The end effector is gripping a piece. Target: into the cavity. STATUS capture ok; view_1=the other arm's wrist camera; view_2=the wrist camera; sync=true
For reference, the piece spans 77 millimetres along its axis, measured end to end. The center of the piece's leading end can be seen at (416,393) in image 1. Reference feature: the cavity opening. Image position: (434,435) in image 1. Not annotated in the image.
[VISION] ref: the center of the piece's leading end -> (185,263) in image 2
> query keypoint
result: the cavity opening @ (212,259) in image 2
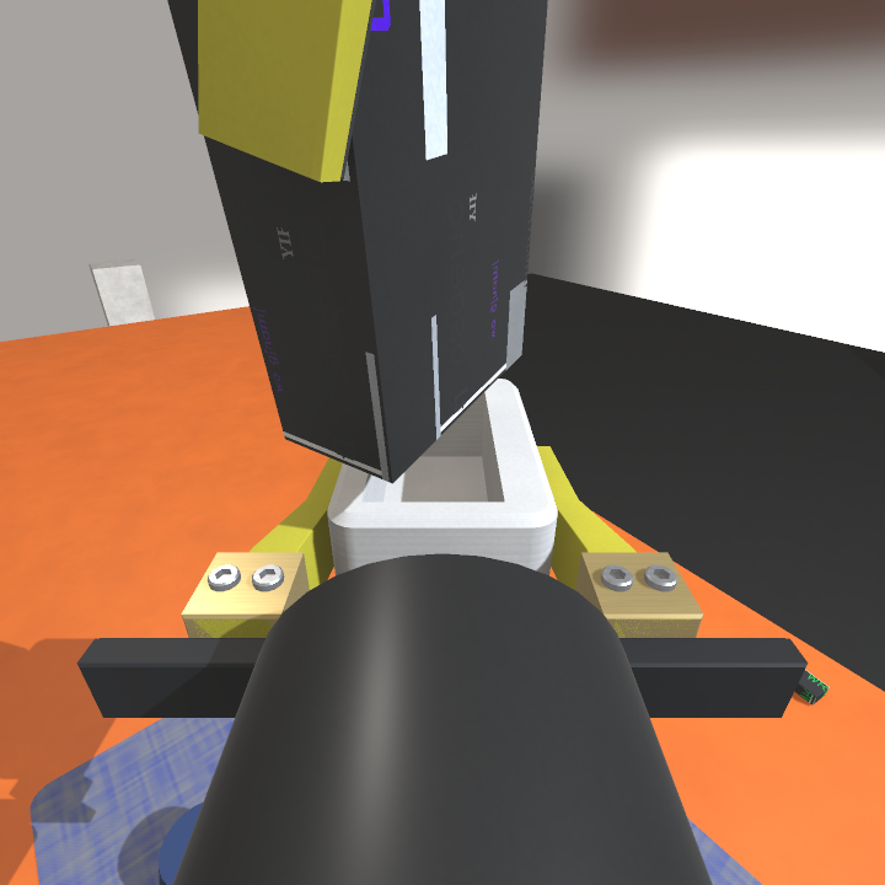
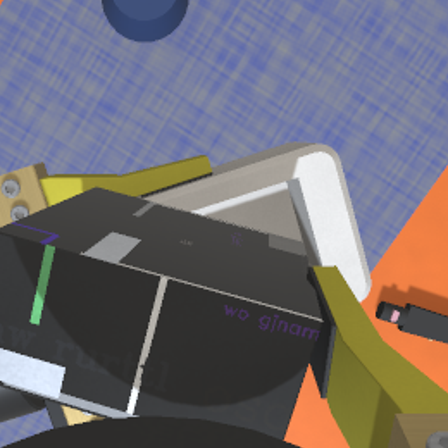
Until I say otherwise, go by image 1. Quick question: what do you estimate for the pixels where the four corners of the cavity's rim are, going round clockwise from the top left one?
(387,391), (484,391), (504,501), (361,501)
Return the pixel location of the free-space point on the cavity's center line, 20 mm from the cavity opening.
(434,364)
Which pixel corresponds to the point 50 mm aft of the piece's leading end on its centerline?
(399,157)
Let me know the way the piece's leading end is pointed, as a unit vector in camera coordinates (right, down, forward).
[0.03, 0.79, 0.61]
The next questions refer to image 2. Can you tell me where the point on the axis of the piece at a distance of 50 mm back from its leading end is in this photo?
(158,310)
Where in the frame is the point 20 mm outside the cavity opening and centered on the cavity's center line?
(219,271)
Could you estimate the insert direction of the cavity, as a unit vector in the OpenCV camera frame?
[0.02, -0.22, 0.98]
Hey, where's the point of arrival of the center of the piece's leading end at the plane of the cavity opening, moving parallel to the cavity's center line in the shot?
(183,253)
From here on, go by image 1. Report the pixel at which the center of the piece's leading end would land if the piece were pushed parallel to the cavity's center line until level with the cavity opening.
(417,450)
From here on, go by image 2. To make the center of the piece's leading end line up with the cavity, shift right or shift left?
right
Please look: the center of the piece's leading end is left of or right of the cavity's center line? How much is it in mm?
left, 8.9 mm
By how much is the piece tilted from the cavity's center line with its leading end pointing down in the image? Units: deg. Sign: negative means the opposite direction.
-1
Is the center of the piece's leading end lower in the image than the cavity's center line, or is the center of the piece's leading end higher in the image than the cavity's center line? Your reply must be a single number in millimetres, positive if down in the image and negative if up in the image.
-1.6
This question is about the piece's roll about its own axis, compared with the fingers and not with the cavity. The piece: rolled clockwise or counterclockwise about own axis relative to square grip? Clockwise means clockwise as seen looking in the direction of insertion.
clockwise
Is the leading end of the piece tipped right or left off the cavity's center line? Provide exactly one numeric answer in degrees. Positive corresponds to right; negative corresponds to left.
9
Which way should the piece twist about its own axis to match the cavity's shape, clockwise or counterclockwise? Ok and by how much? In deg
counterclockwise, 32°
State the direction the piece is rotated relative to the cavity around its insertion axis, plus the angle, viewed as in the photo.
clockwise, 32°
